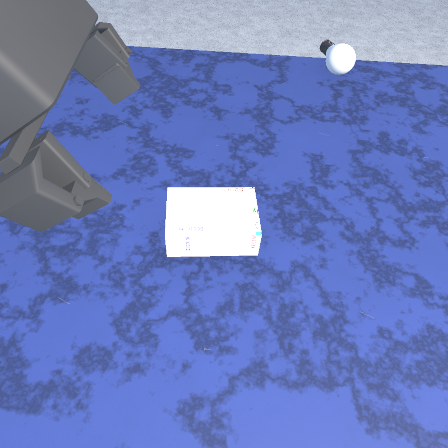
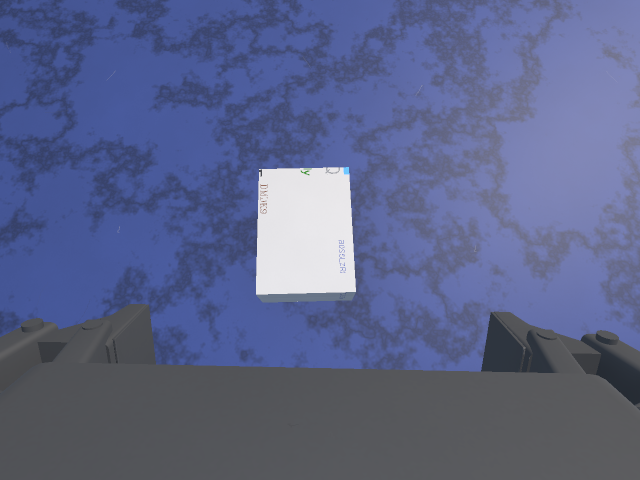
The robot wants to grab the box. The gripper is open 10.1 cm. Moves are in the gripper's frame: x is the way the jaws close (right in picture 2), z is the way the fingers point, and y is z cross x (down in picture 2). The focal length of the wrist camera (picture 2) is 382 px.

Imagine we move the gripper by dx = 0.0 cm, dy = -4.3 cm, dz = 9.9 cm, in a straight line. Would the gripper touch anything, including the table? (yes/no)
no

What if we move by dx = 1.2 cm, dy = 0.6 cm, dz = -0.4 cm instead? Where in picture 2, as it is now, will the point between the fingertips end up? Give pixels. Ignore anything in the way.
(358, 366)

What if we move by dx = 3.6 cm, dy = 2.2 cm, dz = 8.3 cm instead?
(388, 294)

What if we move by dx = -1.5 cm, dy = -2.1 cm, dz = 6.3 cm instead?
(287, 223)

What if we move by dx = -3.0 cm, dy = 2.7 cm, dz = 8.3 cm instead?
(264, 301)

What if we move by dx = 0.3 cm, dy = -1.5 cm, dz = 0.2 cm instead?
(329, 293)

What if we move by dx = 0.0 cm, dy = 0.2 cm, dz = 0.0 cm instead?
(318, 347)

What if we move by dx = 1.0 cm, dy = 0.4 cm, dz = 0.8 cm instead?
(349, 340)

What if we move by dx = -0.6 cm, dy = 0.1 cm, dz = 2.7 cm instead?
(304, 304)
